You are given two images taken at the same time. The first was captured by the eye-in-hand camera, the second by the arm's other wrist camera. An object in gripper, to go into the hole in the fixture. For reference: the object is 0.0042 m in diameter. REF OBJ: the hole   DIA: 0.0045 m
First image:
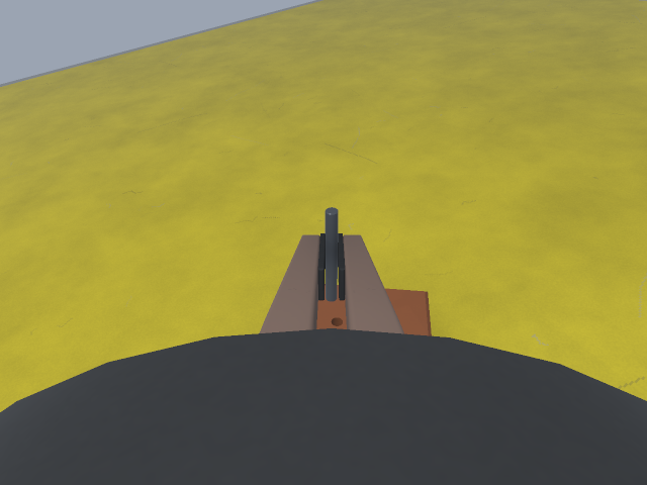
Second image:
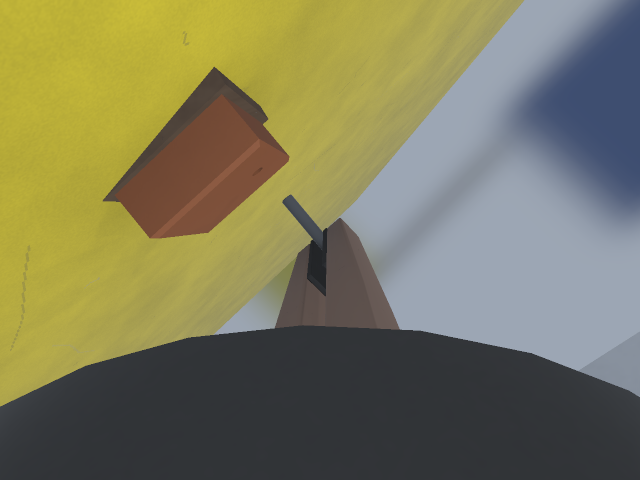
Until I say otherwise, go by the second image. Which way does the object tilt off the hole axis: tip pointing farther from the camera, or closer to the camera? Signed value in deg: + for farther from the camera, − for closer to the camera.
-1

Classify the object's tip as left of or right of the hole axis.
right
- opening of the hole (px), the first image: (337, 321)
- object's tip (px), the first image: (331, 298)
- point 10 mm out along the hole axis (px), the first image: (337, 303)
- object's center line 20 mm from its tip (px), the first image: (331, 254)
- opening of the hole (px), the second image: (257, 171)
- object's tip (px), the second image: (286, 198)
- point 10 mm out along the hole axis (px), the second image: (276, 193)
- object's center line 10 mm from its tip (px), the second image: (305, 220)
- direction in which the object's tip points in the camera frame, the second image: [-0.64, -0.77, 0.02]
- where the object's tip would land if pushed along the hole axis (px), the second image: (260, 167)
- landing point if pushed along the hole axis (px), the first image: (331, 324)
